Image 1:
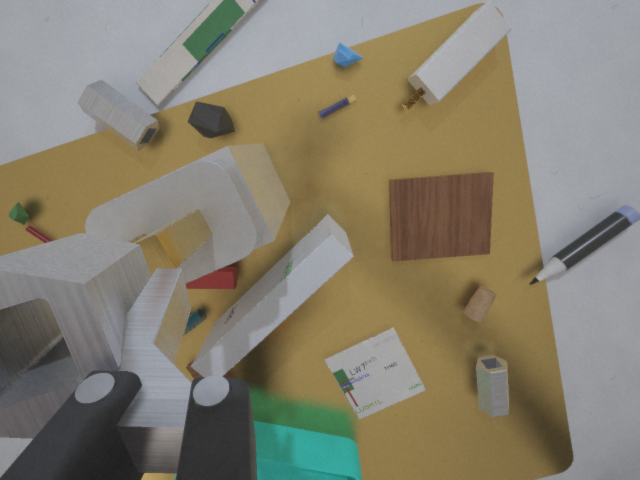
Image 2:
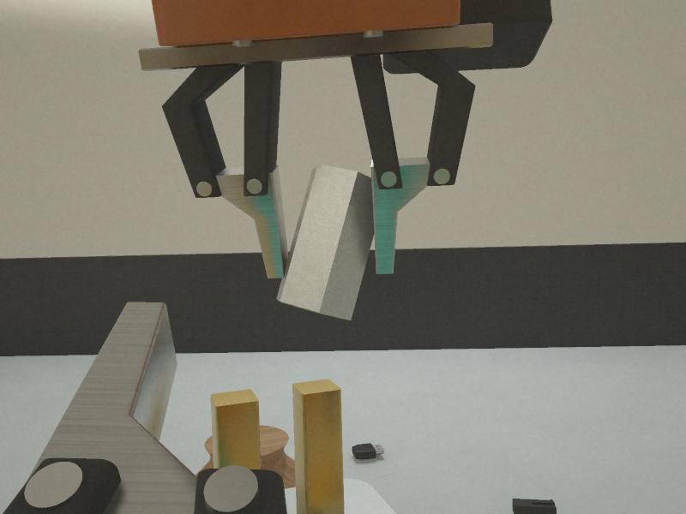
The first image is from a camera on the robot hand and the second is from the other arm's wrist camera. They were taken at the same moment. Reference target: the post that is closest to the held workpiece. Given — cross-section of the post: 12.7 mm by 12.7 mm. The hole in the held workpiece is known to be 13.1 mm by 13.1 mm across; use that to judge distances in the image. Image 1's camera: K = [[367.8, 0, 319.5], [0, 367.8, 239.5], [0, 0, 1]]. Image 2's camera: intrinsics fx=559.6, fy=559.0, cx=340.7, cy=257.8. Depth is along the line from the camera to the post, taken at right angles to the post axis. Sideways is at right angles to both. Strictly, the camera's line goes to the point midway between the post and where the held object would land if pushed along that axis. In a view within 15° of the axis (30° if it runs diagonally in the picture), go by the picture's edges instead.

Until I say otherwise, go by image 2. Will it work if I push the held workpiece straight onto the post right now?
Not yet. Tilt the held workpiece's rear end 17.0 degrees left and 6.5 degrees to the near side, pivoting on its leading end. Turn it 9.7 degrees counterclockwise, as seen from its rear end. Shift the held workpiece 2 mm to the near side. Then push it straight on.
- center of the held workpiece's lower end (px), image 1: [101, 283]
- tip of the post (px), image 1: [148, 260]
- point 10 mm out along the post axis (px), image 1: [132, 271]
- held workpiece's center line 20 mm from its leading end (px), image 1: [73, 306]
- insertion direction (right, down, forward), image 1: [-0.01, -0.26, 0.96]
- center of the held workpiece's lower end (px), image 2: [312, 309]
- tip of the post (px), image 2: [316, 386]
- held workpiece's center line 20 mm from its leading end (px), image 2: [329, 249]
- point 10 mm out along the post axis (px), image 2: [315, 355]
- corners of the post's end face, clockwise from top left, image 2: [291, 383], [328, 378], [341, 389], [302, 394]
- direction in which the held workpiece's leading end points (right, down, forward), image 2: [-0.26, 0.96, -0.06]
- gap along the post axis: 24 mm
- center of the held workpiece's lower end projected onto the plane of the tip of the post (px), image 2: [314, 384]
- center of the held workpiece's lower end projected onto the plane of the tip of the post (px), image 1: [145, 253]
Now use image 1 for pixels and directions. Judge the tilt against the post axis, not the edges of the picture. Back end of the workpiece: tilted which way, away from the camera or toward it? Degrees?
Toward the camera, 18.1°
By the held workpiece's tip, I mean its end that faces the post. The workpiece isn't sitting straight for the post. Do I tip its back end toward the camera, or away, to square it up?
Away
